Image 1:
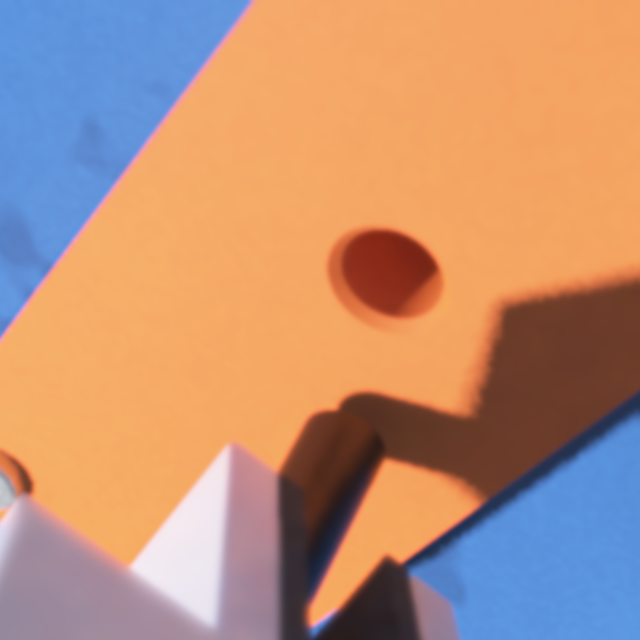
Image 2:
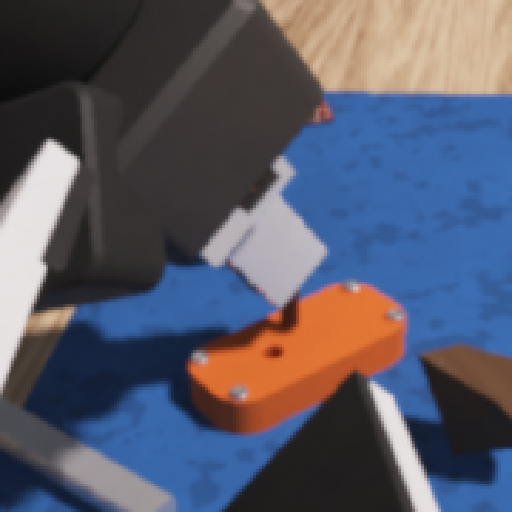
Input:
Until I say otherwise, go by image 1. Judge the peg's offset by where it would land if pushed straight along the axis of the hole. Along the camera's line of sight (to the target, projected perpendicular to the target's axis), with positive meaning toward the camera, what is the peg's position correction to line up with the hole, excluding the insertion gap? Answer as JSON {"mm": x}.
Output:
{"mm": 12.1}
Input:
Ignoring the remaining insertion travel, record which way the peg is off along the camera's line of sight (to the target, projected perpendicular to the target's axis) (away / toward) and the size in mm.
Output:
Away, 12.1 mm
